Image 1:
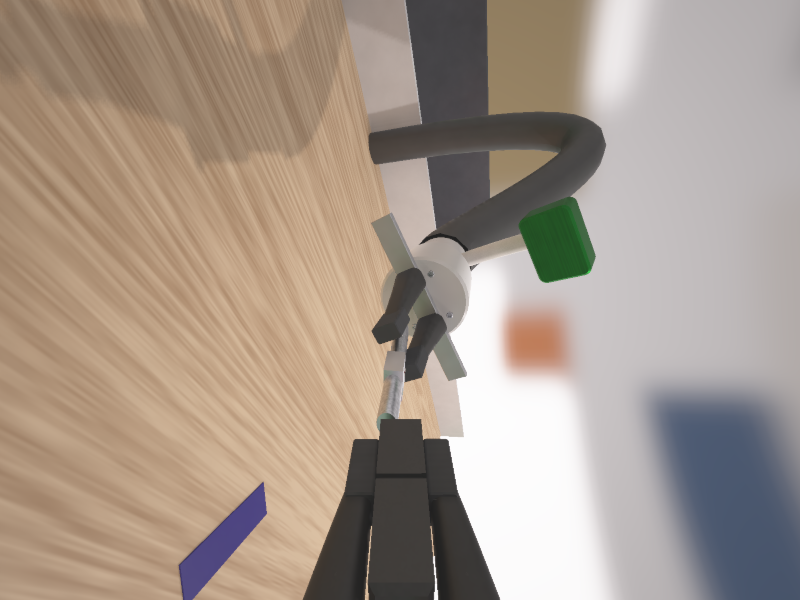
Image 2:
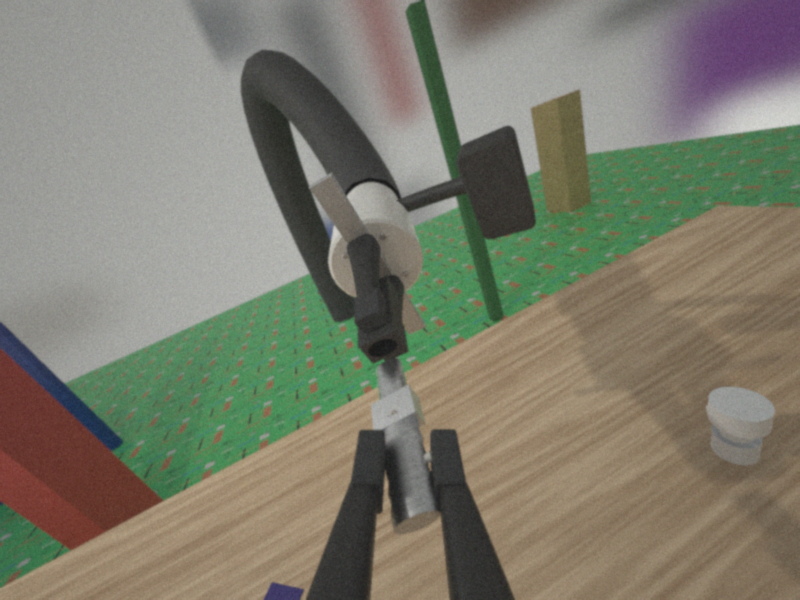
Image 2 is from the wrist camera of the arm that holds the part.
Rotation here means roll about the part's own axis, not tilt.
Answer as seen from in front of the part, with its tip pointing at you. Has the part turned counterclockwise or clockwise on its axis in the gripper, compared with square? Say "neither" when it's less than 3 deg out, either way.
clockwise
